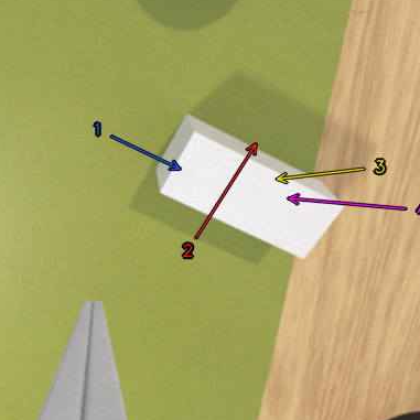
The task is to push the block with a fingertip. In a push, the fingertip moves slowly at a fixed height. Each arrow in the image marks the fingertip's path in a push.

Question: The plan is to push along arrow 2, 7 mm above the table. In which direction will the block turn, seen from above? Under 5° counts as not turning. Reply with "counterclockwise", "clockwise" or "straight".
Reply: clockwise
